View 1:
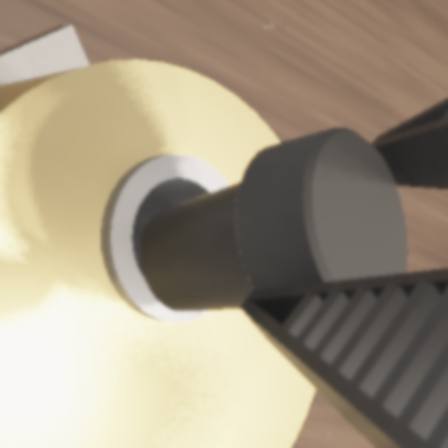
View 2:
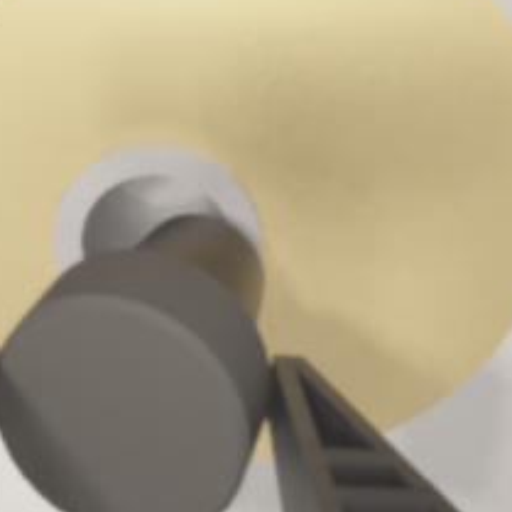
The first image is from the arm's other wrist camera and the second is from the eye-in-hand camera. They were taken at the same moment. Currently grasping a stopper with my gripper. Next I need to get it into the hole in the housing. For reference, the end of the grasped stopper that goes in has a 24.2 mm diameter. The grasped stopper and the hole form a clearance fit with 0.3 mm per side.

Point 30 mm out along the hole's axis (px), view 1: [285, 238]
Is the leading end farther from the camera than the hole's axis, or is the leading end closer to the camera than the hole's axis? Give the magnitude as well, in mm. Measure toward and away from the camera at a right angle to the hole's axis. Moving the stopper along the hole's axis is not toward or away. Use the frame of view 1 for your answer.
6.2 mm closer
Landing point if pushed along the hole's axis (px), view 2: [201, 255]
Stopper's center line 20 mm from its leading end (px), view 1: [258, 243]
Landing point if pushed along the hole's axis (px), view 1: [156, 260]
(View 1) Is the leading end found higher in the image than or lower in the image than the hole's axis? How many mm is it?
4.5 mm lower
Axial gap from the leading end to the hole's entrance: 6.1 mm
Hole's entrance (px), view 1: [181, 238]
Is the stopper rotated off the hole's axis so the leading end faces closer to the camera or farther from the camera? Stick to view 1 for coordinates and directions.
Closer
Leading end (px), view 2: [201, 273]
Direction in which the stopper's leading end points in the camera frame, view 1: [-0.83, 0.16, 0.53]
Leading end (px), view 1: [176, 260]
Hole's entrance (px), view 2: [156, 244]
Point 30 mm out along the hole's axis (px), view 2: [145, 344]
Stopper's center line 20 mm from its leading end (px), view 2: [165, 335]
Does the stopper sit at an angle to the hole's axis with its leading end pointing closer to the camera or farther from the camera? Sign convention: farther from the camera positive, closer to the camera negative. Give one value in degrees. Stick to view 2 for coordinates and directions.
+1
